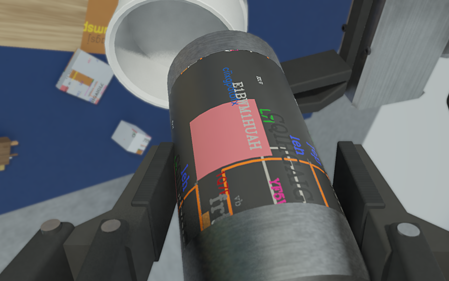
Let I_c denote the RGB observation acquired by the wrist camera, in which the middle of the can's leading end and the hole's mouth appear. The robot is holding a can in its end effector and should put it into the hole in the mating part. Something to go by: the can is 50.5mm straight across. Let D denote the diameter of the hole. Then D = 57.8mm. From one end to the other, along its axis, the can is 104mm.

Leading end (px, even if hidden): (223, 78)
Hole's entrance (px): (174, 60)
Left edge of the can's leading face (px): (171, 75)
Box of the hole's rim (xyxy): [113, 2, 235, 105]
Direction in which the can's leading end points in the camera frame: [-0.15, -0.74, 0.66]
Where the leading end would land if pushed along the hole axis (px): (224, 60)
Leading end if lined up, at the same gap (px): (170, 77)

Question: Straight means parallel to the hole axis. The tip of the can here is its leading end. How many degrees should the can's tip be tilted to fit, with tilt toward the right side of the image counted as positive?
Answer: 12°

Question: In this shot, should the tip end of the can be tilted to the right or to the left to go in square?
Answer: It should be tilted to the right.

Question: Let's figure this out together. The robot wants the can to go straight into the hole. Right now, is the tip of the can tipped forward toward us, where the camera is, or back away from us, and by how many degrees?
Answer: Back away from us, 2 degrees.

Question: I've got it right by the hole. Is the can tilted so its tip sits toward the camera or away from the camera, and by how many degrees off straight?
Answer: Tip away from the camera, 2°

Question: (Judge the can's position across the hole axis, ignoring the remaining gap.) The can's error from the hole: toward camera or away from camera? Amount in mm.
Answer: Toward camera, 4.7 mm.

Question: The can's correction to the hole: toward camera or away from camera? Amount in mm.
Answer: Away from camera, 4.7 mm.
